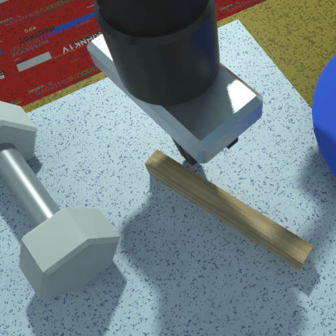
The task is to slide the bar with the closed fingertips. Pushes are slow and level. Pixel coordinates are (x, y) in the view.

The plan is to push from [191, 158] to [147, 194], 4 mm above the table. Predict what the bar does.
It slides, and turns counterclockwise by about 25° (seen from above).
